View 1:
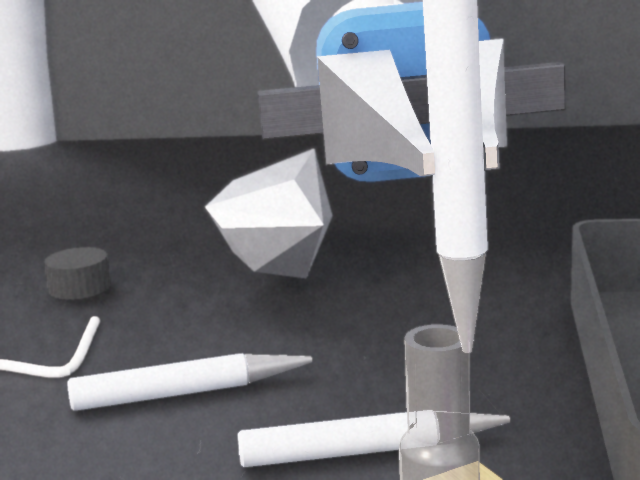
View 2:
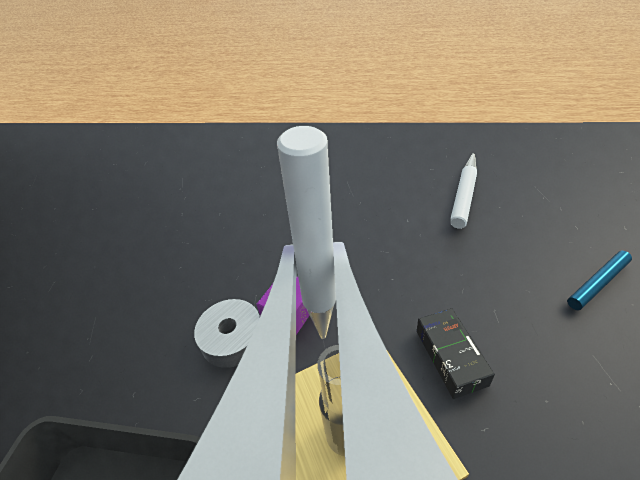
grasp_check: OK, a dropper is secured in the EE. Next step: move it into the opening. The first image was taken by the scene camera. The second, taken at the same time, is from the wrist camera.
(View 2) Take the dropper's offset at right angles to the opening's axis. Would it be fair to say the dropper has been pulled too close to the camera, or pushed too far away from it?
pushed
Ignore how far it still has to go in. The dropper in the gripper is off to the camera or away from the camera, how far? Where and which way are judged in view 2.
Away from the camera, 12 mm.
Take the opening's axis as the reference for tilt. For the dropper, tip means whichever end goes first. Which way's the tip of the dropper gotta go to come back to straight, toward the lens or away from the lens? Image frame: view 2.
Toward
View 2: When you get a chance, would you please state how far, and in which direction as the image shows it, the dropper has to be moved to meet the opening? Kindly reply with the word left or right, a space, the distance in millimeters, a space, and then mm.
right 5 mm
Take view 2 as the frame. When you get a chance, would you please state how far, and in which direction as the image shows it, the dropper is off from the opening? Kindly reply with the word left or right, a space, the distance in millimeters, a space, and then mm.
left 5 mm
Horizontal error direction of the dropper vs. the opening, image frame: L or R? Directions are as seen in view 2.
L
